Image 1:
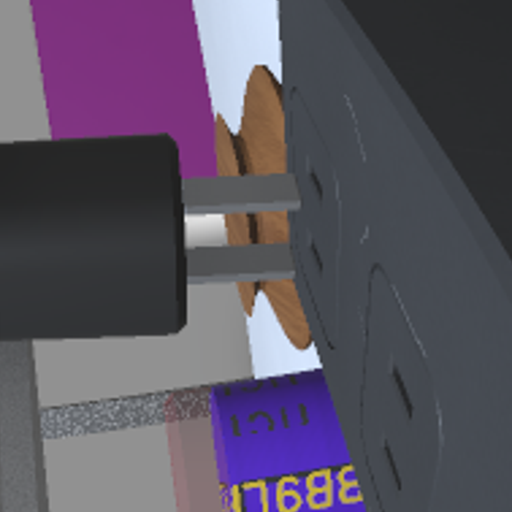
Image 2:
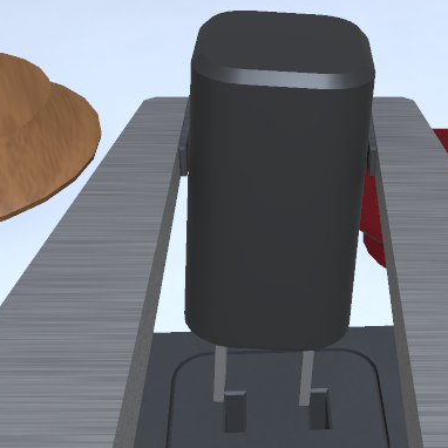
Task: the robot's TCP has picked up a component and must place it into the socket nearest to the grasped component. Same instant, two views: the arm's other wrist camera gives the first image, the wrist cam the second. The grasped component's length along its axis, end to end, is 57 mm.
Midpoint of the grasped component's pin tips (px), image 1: (296, 226)
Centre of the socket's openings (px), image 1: (314, 218)
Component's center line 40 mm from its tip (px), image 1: (15, 240)
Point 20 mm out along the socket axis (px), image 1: (173, 241)
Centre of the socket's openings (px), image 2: (276, 409)
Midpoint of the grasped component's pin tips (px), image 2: (261, 391)
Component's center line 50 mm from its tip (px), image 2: (281, 86)
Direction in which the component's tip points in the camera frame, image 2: [-0.06, 0.92, 0.39]
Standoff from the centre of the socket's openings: 2.2 mm
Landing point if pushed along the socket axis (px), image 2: (261, 402)
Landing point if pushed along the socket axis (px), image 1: (311, 224)
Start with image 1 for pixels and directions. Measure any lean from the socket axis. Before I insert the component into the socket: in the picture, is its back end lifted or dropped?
Lifted
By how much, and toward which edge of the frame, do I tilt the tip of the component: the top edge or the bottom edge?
6° toward the top edge
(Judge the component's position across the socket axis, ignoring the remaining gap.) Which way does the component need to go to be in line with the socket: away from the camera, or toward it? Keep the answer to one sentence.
It needs to go toward the camera.
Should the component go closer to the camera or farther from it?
Closer
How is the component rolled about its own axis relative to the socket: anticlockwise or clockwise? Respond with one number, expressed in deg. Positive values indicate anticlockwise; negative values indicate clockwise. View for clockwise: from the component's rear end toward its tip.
-3
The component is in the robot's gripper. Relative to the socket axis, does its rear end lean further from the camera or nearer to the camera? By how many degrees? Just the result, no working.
Further, 1 degree
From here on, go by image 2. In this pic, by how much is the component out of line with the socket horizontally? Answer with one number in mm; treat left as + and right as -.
+2.2 mm
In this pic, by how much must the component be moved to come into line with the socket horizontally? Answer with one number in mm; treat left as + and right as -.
-2.2 mm
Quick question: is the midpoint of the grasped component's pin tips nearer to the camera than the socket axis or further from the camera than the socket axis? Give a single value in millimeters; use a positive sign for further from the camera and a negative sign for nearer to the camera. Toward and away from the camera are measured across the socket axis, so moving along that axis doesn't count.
1.6
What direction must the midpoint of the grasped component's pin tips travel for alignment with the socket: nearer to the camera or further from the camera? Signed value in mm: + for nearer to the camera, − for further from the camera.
1.6
